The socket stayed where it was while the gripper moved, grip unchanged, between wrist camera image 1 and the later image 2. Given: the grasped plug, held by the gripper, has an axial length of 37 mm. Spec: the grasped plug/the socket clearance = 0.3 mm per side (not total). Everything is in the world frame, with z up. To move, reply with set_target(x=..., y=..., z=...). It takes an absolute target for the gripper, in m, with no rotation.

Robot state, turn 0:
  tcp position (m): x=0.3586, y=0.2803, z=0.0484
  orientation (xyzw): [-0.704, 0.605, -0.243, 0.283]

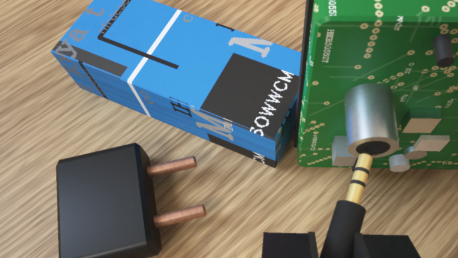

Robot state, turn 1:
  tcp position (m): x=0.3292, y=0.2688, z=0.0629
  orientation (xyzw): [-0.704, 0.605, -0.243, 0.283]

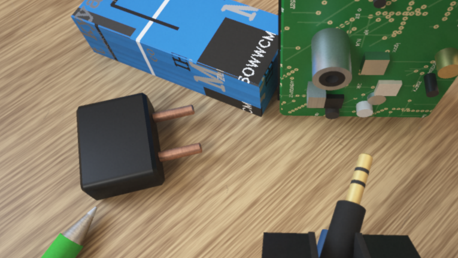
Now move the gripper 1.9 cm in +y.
set_target(x=0.3292, y=0.2878, z=0.0629)
